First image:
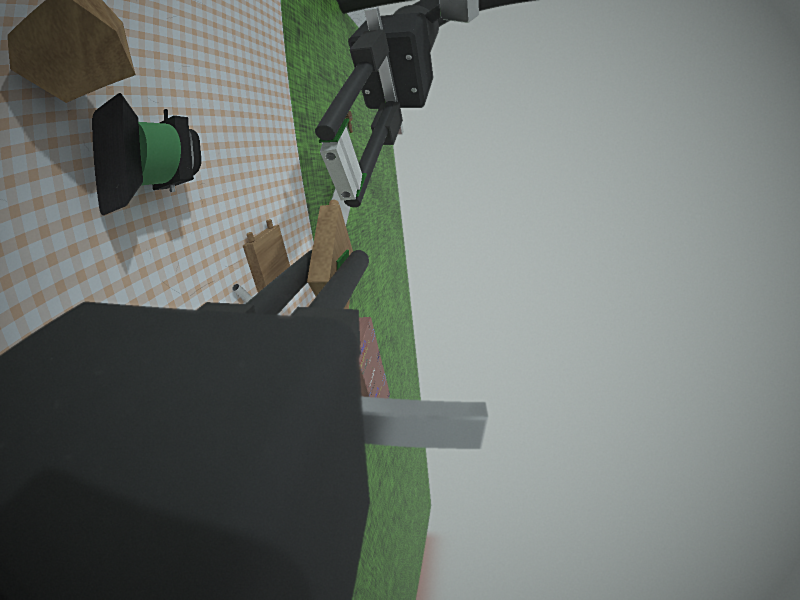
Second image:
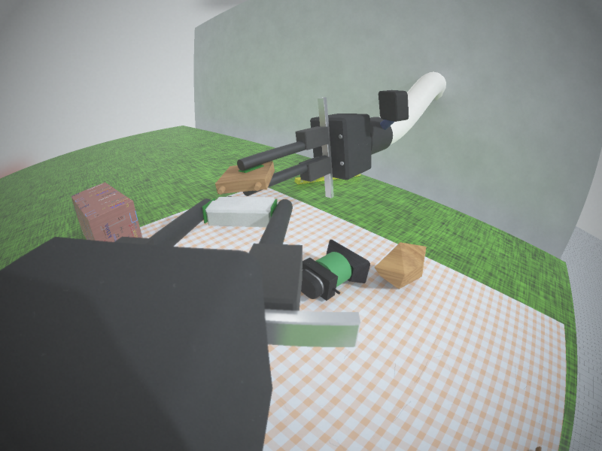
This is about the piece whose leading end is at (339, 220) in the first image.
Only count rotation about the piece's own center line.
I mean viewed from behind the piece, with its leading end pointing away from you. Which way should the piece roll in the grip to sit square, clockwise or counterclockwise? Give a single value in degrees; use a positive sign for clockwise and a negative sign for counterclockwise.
0
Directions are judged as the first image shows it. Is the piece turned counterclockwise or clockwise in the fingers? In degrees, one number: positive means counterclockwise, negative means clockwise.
0
